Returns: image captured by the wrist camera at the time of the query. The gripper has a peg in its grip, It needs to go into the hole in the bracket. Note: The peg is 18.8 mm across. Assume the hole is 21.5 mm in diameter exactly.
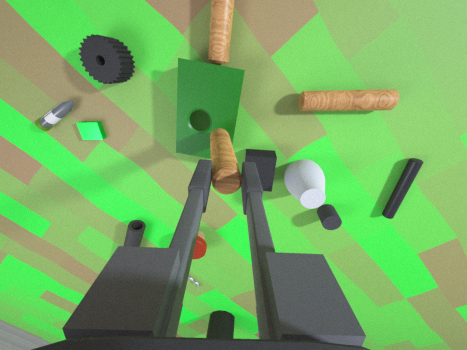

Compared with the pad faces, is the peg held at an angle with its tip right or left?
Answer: Left
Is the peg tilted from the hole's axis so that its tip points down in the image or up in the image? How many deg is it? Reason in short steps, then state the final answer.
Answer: Tip at [219, 137]
50 mm back along its center line: [223, 158]
If it were straight, that would be at [210, 157]
The difference has a component of 1.1 px down in the image
At about 1.21 px/mm, that's 1.1 / 1.21 = 0.9 mm
Its rear end leans asin(0.9 / 50) = 1° that way, so its tip points up in the image
Answer: 1° up
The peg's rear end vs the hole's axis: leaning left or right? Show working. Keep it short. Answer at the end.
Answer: Tip at [219, 137]
50 mm back along its center line: [223, 158]
If it were straight, that would be at [210, 157]
The difference has a component of 13.0 px right
At about 1.3 px/mm, that's 13.0 / 1.3 = 10.0 mm
Its rear end leans asin(10.0 / 50) = 12° that way, so its tip points left
Answer: Right
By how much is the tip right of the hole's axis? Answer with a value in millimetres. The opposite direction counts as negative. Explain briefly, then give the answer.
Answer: Tip at [219, 137], hole at [199, 121]
Gap along the axis ≈ 11.0 mm
Pushed straight in, it lands at [221, 133]
Its miss has a component of 21.1 px right
Scale that way ≈ 0.97 px/mm
Offset = 21.1 / 0.97 = 21.8 mm
Answer: 21.8
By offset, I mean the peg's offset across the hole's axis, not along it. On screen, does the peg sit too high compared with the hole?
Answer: No
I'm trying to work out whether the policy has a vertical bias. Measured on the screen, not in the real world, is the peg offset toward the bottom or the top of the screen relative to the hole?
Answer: Bottom
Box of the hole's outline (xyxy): [188, 110, 210, 131]
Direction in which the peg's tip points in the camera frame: [-0.11, -0.49, 0.87]
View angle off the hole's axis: 19°
